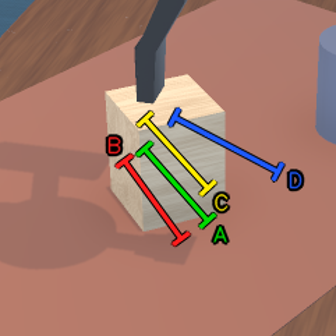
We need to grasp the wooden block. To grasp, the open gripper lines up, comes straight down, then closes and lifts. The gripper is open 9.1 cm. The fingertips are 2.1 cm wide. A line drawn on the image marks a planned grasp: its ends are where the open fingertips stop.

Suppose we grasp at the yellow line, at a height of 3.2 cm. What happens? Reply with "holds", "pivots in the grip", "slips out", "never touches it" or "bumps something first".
holds
